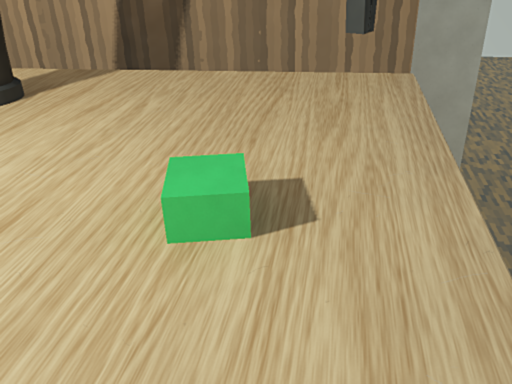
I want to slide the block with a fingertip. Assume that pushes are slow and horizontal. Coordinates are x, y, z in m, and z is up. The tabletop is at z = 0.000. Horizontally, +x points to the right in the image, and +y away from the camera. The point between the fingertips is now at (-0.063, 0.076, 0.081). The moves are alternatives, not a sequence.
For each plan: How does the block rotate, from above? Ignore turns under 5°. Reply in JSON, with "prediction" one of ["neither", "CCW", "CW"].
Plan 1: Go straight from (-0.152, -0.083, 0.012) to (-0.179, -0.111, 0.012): {"prediction": "CCW"}
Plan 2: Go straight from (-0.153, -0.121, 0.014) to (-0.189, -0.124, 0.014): {"prediction": "neither"}
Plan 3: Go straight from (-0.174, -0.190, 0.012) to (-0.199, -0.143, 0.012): {"prediction": "CW"}
